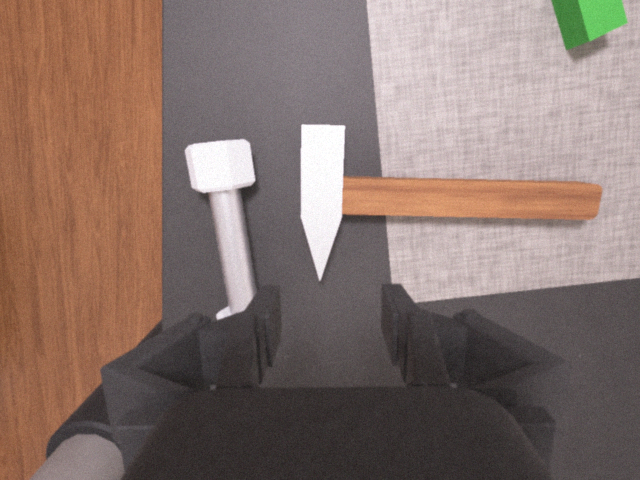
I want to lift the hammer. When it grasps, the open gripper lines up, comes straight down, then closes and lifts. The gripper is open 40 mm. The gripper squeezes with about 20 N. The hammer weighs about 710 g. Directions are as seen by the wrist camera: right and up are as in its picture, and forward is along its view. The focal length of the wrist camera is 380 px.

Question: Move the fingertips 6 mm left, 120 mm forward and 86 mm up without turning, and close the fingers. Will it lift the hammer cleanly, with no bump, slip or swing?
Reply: No

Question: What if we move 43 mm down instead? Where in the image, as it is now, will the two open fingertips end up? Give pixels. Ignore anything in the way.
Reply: (281, 415) and (381, 414)

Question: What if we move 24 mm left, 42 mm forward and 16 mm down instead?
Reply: (242, 324) and (320, 323)

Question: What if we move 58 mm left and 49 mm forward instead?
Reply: (181, 291) and (256, 290)

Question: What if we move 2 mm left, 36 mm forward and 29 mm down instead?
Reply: (284, 352) and (364, 351)
